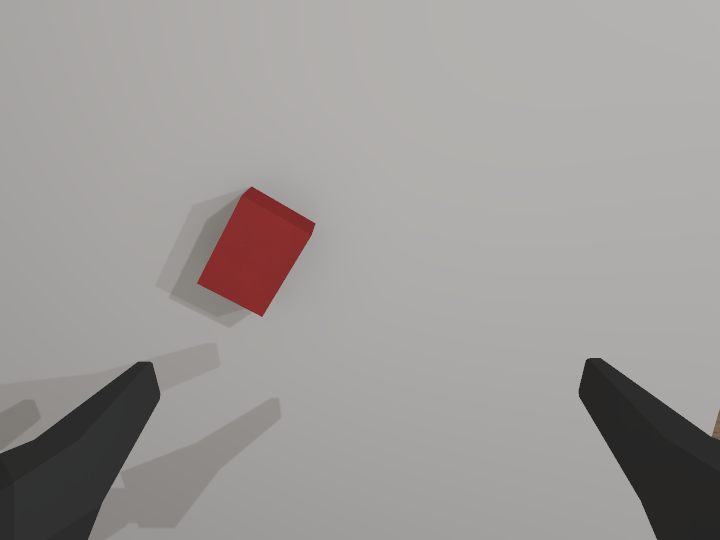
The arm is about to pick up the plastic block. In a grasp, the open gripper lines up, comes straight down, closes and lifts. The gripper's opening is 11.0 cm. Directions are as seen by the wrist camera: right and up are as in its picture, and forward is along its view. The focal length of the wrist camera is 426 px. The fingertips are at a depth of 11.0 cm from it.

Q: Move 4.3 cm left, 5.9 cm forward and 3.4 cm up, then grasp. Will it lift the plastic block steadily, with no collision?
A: Yes
